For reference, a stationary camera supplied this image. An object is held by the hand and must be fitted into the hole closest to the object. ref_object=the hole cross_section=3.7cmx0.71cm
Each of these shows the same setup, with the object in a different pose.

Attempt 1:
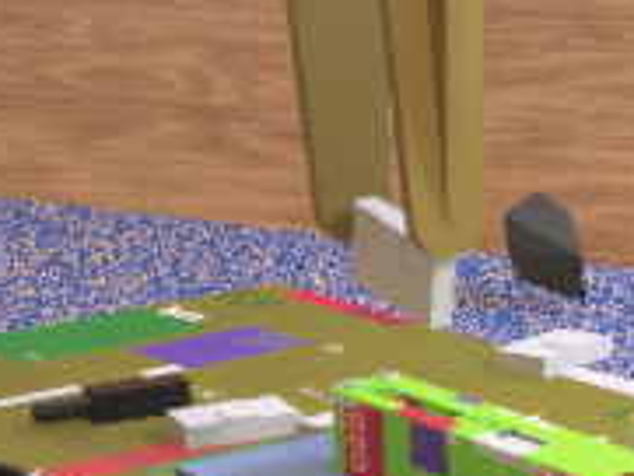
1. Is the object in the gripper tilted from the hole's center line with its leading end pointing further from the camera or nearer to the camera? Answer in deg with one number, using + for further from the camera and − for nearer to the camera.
10.9

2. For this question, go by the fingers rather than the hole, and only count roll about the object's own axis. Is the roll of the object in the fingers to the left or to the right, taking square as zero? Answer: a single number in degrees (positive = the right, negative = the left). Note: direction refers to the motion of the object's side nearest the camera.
-0.4

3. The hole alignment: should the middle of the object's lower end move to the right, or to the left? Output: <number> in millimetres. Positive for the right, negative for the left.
3.6
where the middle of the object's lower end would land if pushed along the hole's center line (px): (403, 398)
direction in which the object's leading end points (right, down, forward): [-0.06, 0.94, 0.34]
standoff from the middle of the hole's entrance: 25.9 mm

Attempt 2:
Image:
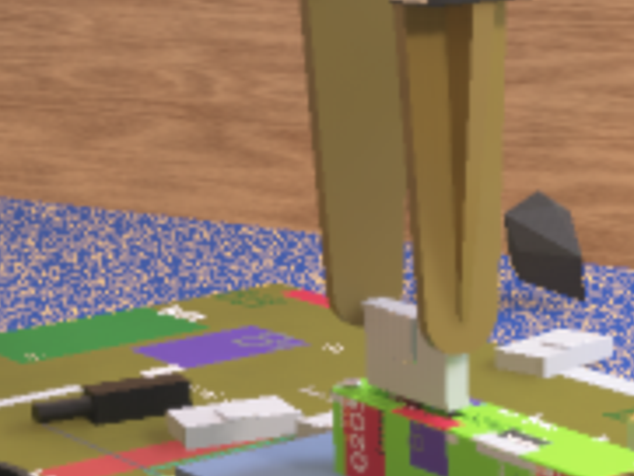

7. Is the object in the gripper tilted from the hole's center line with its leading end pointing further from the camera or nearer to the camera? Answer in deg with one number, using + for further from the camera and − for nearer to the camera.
0.0

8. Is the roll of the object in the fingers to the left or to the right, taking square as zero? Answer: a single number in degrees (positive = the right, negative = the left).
0.0

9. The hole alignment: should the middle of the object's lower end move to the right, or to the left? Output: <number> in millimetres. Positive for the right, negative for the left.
0.0
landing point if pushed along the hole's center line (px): (417, 402)
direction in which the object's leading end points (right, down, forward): [0.03, 0.99, 0.16]
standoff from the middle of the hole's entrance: 1.8 mm

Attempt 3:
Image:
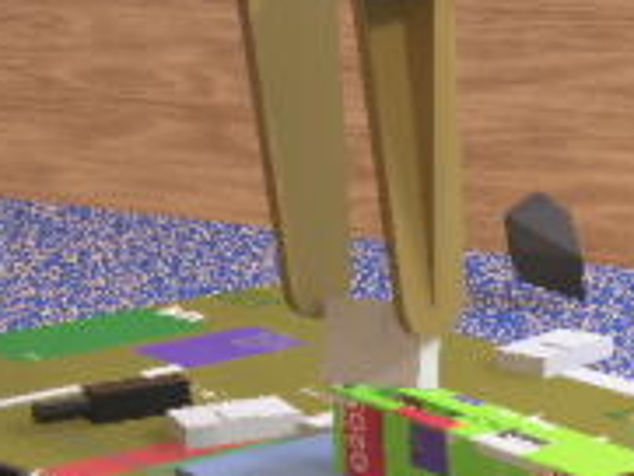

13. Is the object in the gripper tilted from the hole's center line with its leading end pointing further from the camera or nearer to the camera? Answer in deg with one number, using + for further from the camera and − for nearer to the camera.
-13.4

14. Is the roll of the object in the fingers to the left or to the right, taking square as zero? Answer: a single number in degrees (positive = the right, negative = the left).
-0.5

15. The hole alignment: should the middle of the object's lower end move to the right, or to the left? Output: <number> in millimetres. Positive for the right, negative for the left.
10.2
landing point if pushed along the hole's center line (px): (378, 403)
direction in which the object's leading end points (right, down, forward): [-0.05, 1.00, -0.07]
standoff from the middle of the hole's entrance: 4.8 mm

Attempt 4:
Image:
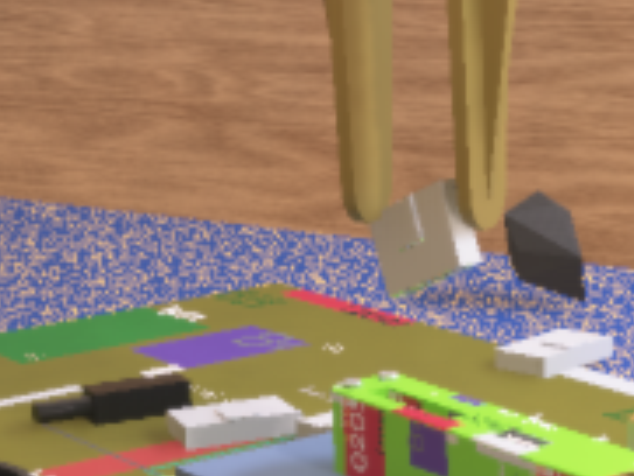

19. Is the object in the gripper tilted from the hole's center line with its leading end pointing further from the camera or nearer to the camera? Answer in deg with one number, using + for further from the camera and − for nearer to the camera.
-18.5

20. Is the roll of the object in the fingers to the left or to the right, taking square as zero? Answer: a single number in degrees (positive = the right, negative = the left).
-31.1

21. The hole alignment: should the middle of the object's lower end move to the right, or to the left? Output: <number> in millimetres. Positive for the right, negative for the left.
-5.5
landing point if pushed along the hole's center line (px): (437, 396)
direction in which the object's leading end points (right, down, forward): [0.26, 0.95, -0.15]
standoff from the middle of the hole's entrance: 31.2 mm

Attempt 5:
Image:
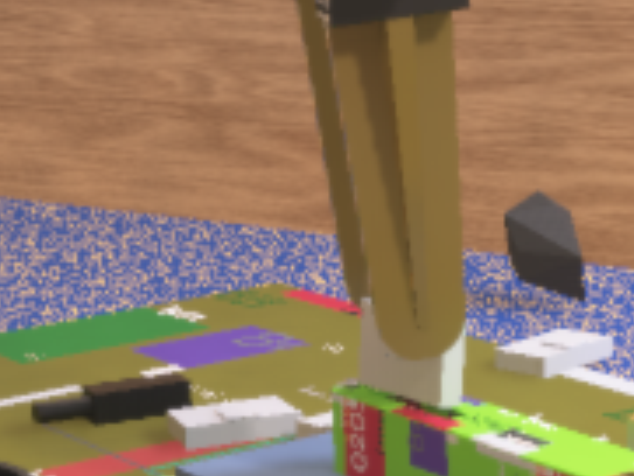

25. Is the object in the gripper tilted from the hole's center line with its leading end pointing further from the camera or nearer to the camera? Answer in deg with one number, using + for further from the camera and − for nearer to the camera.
-4.6

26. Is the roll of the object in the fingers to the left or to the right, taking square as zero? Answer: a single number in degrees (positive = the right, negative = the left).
23.0

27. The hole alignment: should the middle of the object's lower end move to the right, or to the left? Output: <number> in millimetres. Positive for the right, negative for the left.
2.3
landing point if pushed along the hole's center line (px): (408, 399)
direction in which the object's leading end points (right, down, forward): [-0.06, 1.00, 0.08]
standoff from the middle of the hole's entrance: 1.2 mm

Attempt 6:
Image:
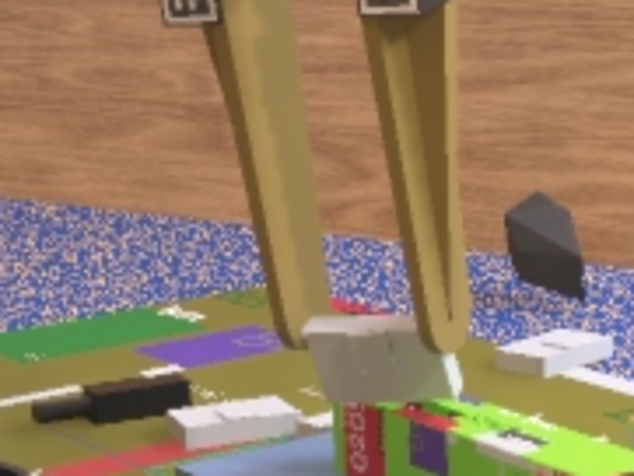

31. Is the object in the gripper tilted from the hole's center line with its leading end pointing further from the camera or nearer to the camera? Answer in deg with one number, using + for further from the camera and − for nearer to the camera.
19.0

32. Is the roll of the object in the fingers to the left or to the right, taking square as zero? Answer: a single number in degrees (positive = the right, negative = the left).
5.6

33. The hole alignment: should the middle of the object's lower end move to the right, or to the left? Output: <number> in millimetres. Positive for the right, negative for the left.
5.7
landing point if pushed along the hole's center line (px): (395, 407)
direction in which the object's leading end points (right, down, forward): [0.24, 0.85, 0.47]
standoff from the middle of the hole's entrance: 3.3 mm
